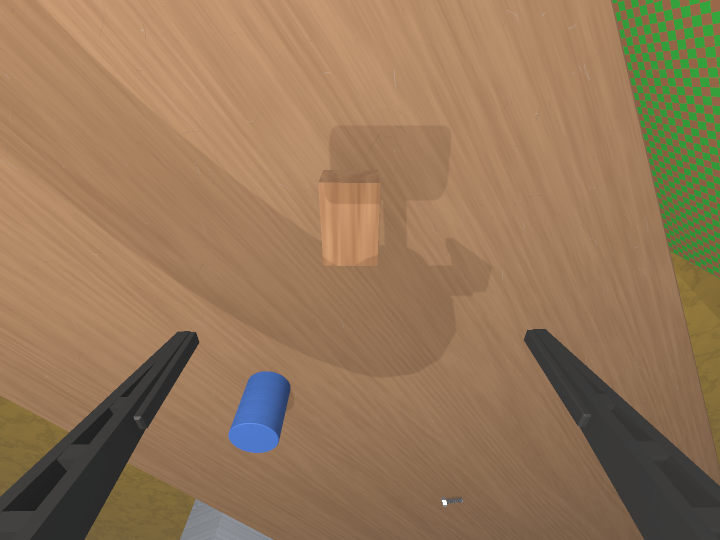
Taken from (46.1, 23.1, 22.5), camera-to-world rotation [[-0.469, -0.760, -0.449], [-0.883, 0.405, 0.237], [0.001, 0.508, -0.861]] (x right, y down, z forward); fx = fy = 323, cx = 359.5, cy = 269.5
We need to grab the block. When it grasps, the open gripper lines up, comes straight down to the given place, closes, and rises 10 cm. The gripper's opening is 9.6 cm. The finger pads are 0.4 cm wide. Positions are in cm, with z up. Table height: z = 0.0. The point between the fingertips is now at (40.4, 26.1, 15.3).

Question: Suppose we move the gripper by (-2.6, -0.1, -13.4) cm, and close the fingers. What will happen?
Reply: It's held firmly, and lifts cleanly.

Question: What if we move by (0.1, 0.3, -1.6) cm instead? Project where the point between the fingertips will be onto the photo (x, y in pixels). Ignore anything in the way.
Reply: (351, 306)

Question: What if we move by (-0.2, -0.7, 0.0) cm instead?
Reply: (385, 332)

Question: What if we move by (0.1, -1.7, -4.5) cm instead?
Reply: (396, 242)

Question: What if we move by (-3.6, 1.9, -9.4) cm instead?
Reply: (360, 280)

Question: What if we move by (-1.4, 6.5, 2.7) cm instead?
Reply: (185, 514)

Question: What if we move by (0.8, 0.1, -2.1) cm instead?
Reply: (348, 279)

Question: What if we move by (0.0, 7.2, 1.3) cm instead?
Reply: (159, 445)

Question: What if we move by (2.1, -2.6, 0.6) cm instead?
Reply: (418, 250)
